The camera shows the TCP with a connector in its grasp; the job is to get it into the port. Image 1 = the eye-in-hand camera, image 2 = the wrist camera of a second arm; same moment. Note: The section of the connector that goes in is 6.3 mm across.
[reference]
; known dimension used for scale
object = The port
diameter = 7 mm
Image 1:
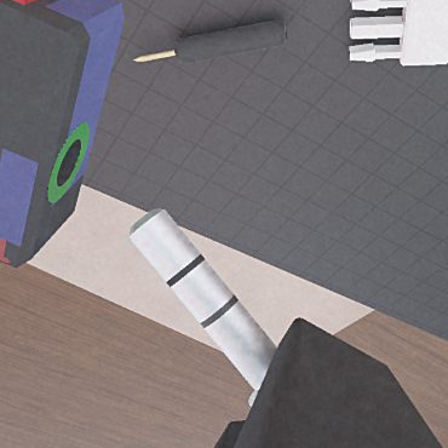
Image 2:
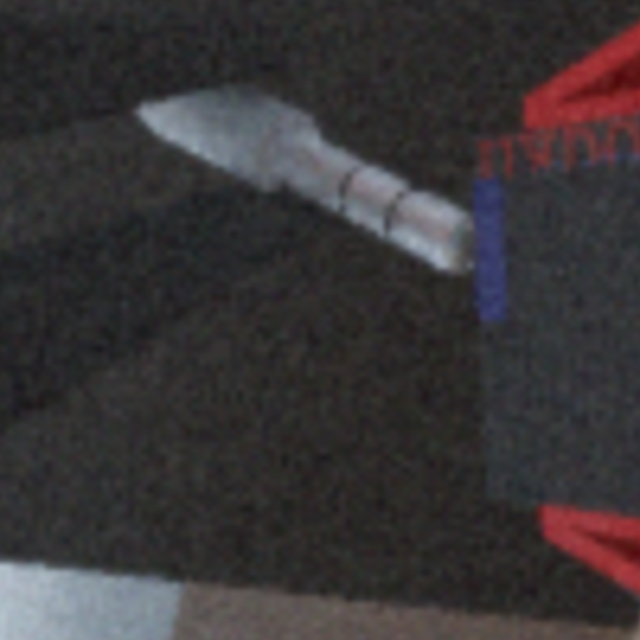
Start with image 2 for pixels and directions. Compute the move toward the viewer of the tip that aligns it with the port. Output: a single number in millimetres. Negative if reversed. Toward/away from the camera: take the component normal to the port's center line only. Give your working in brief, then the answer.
Image 2: tip at (470, 248), port at (529, 287)
Image 1: tip at (142, 218), port at (69, 162)
Let g be the gap along the axis, d the offset away from image 2's camera, and s the offset downward in image 2
s ≈ -4.3 mm
In image 2 it looks 6.1 mm out along the axis: 0.59 g - 0.81 d - 0.02 s = 6.1
In image 1 it looks 11.9 mm out along the axis: 0.97 g + 0.22 d - 0.14 s = 11.9
Solving: g = 11.4 mm, d = 0.9 mm
Answer: 0.9
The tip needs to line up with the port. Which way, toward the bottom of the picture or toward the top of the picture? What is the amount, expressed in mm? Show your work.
Tip at (470, 248), port at (529, 287)
Gap along the axis ≈ 11.5 mm
Pushed straight in, it lands at (535, 243)
Its miss has a component of 43.4 px toward the top of the picture
Scale that way ≈ 10.01 px/mm
Offset = 43.4 / 10.01 = 4.3 mm
Answer: down, 4.3 mm
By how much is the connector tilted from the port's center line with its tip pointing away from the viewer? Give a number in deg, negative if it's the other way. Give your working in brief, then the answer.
Tip at (470, 248)
50 mm back along its center line: (180, 98)
If it were straight, that would be at (254, 262)
The difference has a component of 84.6 px toward the viewer
At about 7.23 px/mm, that's 84.6 / 7.23 = 11.7 mm
Its tail end leans asin(11.7 / 50) = 14° that way, so its tip points away from the viewer
Answer: 14
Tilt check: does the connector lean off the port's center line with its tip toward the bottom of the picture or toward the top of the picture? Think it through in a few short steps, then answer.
Tip at (470, 248)
50 mm back along its center line: (180, 98)
If it were straight, that would be at (254, 262)
The difference has a component of 162.3 px toward the top of the picture
At about 7.95 px/mm, that's 162.3 / 7.95 = 20.4 mm
Its tail end leans asin(20.4 / 50) = 24° that way, so its tip points toward the bottom of the picture
Answer: down
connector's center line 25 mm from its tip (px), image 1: (253, 353)
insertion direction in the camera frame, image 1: [-0.92, -0.39, -0.08]
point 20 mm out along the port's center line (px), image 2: (422, 291)
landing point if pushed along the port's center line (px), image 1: (65, 185)
